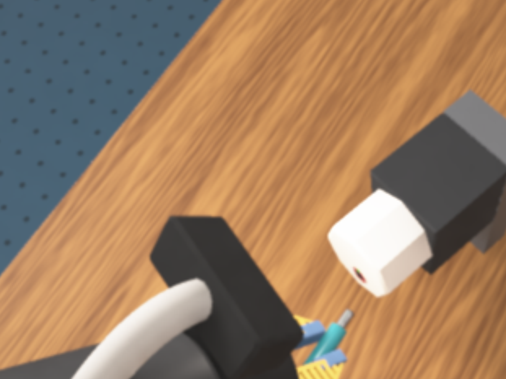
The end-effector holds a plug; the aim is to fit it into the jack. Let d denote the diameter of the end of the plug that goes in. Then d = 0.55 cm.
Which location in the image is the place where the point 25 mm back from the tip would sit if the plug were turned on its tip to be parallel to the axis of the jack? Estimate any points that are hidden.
(315, 342)

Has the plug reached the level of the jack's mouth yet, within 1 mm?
No

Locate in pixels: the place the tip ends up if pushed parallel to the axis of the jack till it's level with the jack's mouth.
(368, 295)

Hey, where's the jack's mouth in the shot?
(359, 275)

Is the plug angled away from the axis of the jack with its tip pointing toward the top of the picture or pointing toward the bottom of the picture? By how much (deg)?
Up, 14 deg

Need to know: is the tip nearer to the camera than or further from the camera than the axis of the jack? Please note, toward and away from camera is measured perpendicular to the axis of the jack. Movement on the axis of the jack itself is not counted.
Further

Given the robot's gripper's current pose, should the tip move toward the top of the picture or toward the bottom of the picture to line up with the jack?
Up

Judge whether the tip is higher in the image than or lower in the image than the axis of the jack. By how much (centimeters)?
Lower, 1.11 cm

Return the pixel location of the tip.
(350, 311)

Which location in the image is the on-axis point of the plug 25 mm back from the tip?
(324, 349)

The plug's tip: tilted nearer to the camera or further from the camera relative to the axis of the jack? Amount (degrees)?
Unclear from this view: somewhere between 0 deg and 28 deg further. I'd look again from closer, or from another side.

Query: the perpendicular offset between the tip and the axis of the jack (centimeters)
1.72 cm
